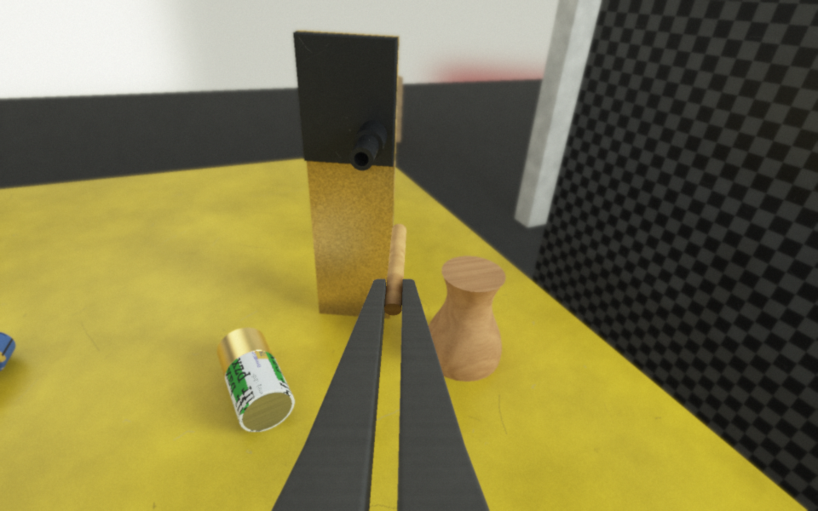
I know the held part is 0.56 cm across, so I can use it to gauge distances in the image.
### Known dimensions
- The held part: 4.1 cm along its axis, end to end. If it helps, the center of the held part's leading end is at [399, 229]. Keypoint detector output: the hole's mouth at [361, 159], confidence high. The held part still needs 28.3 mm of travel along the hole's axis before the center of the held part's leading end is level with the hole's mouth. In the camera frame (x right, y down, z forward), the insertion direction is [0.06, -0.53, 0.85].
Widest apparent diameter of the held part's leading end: 14 px
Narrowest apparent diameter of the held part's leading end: 11 px
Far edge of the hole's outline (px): [359, 165]
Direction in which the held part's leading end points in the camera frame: [0.03, -0.65, 0.76]
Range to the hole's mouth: 18.5 cm
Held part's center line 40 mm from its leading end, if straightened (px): [388, 291]
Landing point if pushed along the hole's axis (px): [404, 199]

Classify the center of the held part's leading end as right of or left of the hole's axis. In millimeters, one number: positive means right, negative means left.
+22.9

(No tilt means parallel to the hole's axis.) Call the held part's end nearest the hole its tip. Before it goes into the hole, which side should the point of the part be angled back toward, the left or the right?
It should be angled back toward the right.

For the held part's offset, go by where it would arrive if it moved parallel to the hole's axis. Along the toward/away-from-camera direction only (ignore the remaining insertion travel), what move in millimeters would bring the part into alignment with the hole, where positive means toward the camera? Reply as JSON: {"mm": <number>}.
{"mm": 11.9}

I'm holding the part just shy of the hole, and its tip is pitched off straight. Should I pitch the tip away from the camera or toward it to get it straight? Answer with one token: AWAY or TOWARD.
AWAY
